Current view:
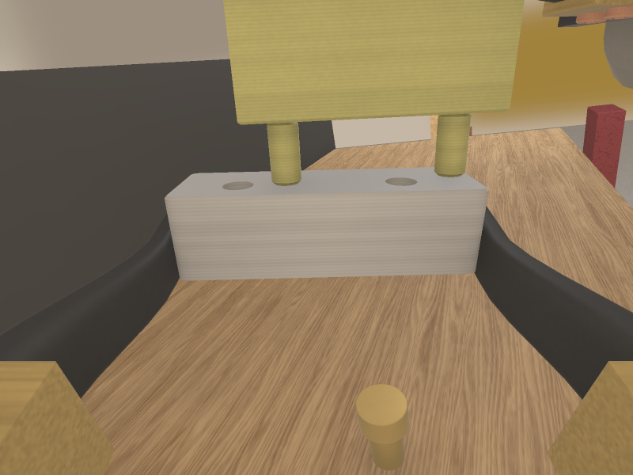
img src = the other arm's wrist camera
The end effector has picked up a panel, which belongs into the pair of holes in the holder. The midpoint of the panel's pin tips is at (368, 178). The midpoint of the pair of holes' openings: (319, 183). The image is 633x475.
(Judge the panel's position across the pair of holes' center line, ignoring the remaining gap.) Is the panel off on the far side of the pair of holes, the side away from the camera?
Yes
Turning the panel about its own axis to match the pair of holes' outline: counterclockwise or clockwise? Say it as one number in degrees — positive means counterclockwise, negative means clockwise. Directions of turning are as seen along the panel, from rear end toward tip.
-1.7
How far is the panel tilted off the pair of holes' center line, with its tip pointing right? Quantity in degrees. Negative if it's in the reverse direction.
+1.3
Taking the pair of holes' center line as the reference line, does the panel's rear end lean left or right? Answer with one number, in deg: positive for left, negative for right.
+1.3
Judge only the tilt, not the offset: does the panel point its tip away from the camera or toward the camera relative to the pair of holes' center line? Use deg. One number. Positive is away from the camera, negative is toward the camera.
-2.2
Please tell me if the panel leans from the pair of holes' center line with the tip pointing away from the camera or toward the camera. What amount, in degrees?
2.2° toward
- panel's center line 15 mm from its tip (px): (368, 91)
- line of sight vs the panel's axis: 77.2°
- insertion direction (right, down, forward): [0.02, 0.92, 0.40]
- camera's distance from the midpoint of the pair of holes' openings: 7.0 cm
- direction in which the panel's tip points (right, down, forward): [0.04, 0.93, 0.36]
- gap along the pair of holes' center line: 0.5 mm
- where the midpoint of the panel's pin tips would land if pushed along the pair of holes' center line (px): (368, 181)
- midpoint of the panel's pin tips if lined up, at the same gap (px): (319, 180)
